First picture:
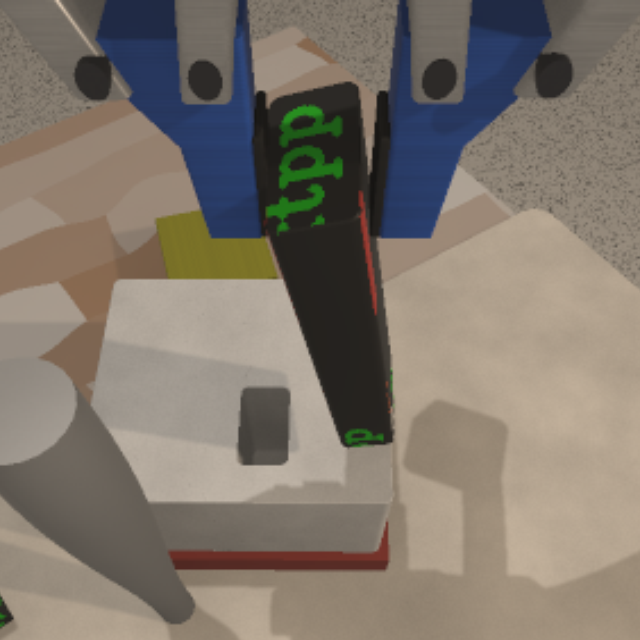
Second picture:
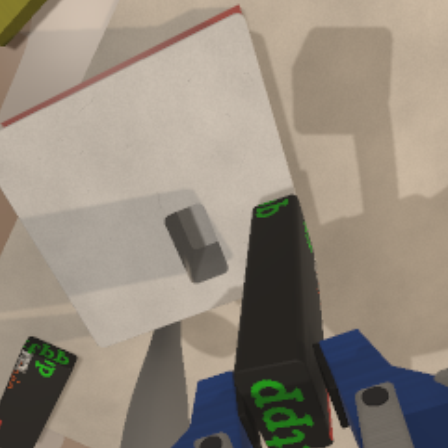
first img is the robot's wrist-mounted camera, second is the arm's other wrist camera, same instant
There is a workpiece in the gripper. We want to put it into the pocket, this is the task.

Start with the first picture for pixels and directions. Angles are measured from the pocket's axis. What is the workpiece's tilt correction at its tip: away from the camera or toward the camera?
The tip needs 6° toward the camera.

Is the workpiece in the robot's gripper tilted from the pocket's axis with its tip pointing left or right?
right

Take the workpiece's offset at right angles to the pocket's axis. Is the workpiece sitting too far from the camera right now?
No

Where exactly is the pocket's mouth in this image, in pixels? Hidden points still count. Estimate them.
[264, 424]

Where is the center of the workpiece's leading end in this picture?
[366, 400]

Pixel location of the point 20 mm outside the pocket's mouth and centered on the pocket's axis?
[258, 385]

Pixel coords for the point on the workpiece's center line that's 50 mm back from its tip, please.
[339, 278]

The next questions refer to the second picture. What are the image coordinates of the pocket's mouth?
[197, 245]

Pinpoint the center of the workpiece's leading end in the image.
[285, 237]

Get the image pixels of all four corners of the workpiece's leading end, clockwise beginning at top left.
[250, 207], [296, 192], [318, 266], [275, 277]

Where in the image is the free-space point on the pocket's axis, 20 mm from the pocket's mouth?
[197, 265]

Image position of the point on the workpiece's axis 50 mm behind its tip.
[285, 330]

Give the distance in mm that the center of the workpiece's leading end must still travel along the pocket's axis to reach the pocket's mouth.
17.3 mm

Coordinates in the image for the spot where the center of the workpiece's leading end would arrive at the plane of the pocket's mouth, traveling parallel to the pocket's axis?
[277, 222]

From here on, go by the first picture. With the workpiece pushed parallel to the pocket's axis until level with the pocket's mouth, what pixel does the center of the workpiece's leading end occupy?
[361, 433]

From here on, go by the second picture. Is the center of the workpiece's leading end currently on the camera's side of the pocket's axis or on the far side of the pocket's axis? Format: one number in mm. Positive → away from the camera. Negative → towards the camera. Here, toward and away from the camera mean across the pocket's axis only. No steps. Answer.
-0.8
